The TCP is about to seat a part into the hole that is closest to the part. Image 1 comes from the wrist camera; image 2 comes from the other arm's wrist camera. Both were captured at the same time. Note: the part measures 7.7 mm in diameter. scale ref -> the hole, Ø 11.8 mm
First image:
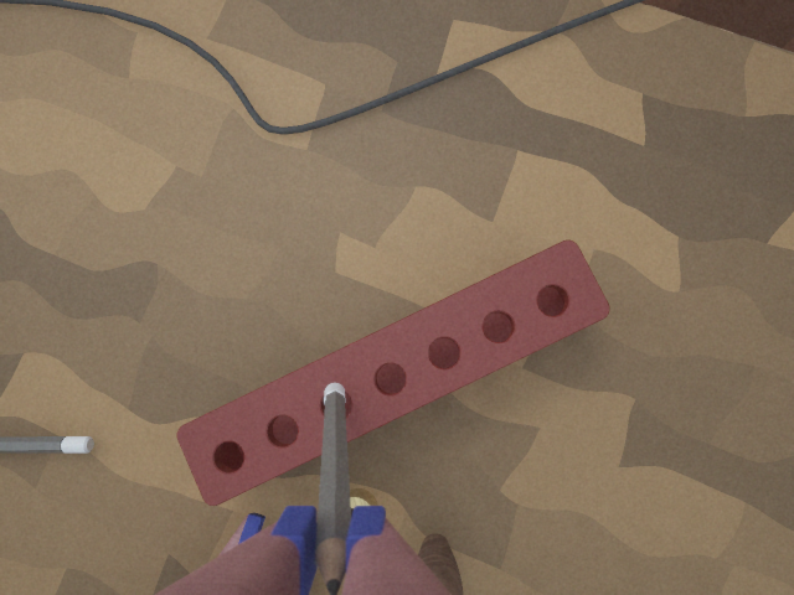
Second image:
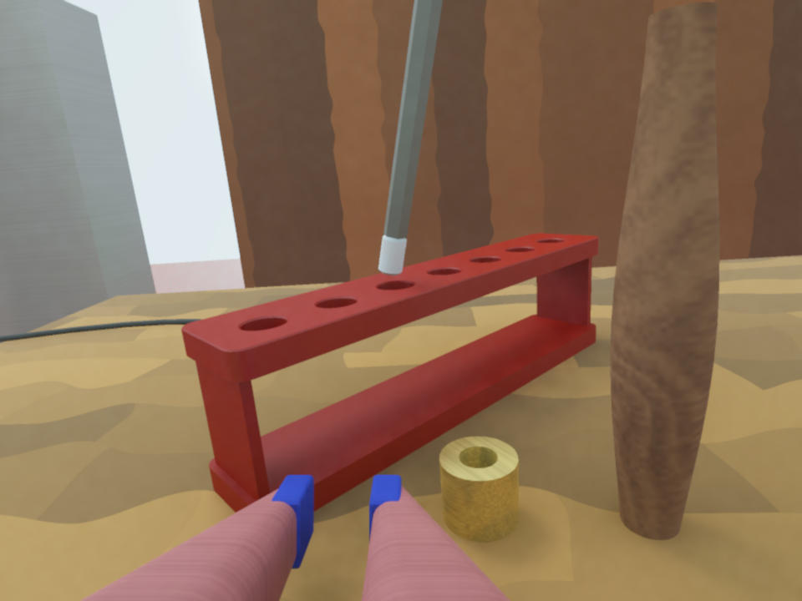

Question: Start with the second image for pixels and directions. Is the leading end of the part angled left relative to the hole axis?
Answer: Yes
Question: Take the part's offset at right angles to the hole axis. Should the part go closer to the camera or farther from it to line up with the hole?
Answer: Closer
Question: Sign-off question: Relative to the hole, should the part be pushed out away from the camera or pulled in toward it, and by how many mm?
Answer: In toward the camera, 5.1 mm
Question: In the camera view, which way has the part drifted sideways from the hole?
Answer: To the left
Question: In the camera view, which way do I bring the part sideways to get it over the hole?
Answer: To the right
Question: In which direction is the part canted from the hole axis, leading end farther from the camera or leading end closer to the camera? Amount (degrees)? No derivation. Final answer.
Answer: Farther, 8°
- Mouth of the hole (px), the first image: [336, 405]
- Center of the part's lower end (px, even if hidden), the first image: [334, 391]
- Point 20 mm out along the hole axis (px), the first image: [326, 410]
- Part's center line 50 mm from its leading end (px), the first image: [334, 437]
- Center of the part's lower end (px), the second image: [389, 272]
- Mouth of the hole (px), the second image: [395, 285]
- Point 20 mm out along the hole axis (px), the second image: [390, 221]
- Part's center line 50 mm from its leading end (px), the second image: [413, 108]
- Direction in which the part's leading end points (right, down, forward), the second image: [-0.14, 0.91, 0.39]
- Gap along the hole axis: 3.1 mm
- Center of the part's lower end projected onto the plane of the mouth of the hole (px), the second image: [390, 281]
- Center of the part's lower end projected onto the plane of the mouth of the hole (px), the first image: [336, 391]
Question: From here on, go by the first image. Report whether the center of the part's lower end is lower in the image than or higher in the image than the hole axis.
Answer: Higher
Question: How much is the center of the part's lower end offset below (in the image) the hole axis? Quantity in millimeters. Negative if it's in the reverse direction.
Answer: -5.3
